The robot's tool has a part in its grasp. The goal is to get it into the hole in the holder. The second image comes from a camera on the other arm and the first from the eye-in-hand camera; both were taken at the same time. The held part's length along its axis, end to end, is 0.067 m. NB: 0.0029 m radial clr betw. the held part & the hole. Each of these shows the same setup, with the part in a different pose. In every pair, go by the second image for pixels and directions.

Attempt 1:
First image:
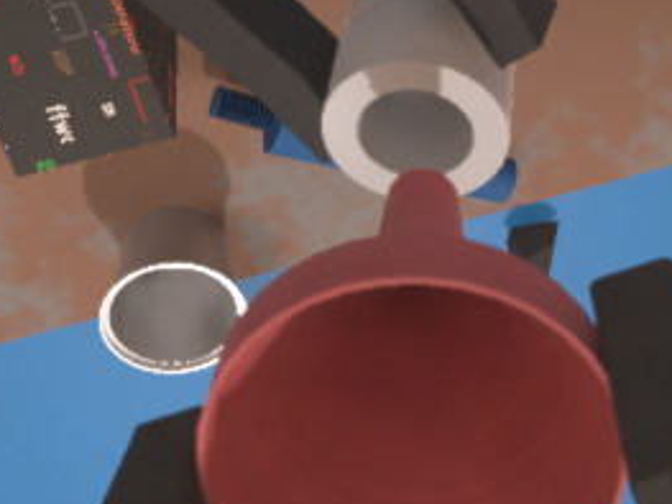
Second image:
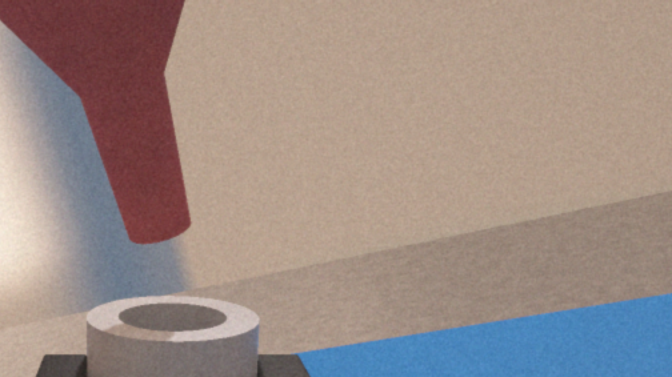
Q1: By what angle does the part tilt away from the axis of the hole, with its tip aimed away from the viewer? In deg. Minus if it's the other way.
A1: 13

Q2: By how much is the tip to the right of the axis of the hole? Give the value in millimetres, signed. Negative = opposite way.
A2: -3
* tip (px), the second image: (159, 229)

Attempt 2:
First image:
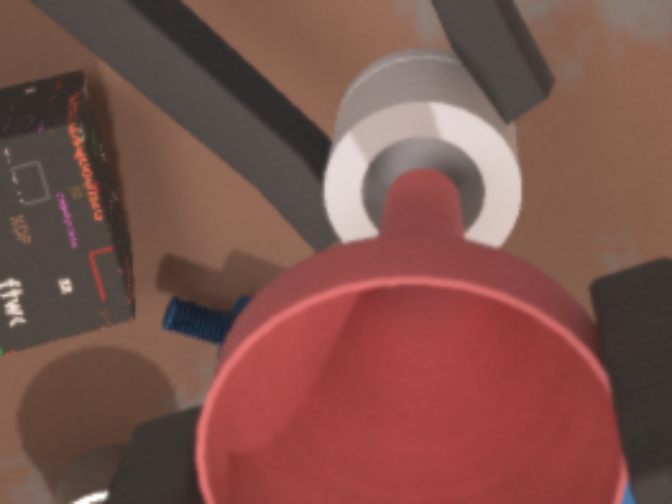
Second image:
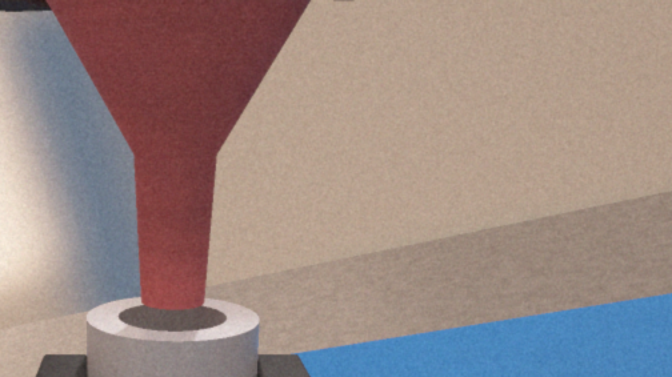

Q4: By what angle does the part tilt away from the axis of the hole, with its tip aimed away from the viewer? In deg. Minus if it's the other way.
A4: 0

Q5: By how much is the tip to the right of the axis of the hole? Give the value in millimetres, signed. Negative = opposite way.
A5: 0
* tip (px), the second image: (172, 301)
